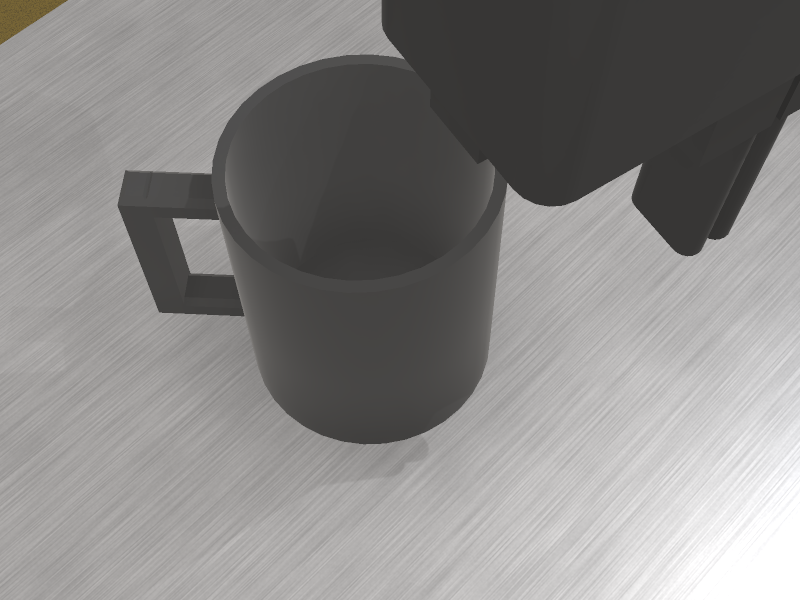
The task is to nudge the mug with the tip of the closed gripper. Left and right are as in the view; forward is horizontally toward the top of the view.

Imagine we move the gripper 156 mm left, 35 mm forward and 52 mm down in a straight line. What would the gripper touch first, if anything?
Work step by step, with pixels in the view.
Path of the gripper's tip: (680, 213) to (74, 222)
Height above the table: 118 mm to 67 mm
After 105 mm, a finger hits the mug at (232, 213).
Answer: The mug
